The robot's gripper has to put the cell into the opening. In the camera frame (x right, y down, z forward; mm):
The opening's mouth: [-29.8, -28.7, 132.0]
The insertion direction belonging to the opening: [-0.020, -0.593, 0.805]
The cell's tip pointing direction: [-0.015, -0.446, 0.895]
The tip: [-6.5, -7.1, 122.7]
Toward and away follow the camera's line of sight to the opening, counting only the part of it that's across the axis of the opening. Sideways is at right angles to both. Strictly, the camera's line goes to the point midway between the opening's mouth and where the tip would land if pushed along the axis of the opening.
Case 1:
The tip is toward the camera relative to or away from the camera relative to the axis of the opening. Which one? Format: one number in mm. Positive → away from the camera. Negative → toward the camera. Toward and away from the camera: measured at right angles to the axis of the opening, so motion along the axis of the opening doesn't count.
6

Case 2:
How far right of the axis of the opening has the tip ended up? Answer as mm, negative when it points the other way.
25

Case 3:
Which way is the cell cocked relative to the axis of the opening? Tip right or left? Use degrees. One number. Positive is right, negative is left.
3

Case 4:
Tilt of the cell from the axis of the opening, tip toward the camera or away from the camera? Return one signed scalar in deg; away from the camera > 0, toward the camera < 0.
9
